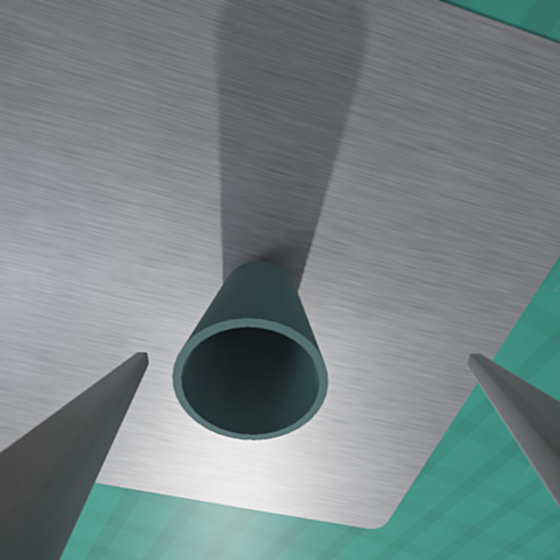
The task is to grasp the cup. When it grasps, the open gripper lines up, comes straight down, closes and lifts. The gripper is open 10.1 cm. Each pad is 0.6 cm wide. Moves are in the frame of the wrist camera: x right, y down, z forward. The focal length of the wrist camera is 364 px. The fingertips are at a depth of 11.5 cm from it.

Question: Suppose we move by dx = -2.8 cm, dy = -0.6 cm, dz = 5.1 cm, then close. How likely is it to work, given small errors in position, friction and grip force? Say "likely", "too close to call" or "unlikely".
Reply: likely

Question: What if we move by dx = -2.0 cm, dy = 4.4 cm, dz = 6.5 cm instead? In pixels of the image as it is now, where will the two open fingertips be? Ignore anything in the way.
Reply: (156, 420) and (361, 420)
